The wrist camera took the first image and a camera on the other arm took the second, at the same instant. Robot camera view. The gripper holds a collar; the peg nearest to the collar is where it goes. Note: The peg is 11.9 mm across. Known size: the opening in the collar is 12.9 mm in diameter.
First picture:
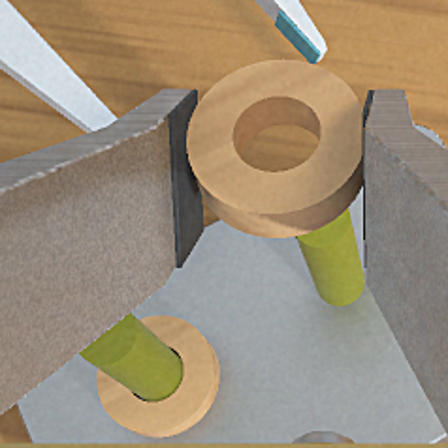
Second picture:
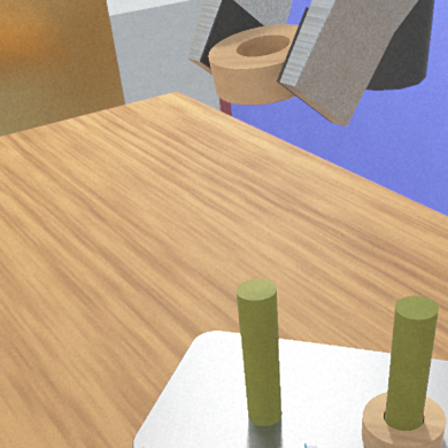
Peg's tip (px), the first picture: (320, 218)
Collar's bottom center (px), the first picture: (283, 160)
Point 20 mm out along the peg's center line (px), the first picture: (310, 185)
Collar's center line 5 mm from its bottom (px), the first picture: (279, 144)
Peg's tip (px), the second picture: (256, 289)
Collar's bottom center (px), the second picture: (268, 81)
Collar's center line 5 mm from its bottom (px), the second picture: (265, 60)
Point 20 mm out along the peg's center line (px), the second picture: (251, 226)
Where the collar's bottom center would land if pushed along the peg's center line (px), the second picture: (277, 278)
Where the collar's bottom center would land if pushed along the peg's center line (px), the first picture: (317, 259)
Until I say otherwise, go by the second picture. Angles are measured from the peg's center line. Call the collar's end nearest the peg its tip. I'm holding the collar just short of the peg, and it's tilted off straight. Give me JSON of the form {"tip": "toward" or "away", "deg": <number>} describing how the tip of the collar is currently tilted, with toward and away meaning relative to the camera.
{"tip": "away", "deg": 5}
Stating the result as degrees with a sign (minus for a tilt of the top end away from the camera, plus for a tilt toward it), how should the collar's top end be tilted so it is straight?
-5°
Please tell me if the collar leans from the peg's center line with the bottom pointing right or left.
Right
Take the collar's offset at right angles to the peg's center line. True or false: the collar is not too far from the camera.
False
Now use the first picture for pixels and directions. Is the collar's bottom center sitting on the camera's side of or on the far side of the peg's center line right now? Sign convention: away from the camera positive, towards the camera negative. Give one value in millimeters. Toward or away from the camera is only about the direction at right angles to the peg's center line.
-7.9
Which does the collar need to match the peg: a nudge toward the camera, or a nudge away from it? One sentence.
It needs a nudge away from the camera.
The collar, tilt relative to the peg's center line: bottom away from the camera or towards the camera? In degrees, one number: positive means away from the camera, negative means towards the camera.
-7
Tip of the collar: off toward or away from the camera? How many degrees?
Toward, 7°
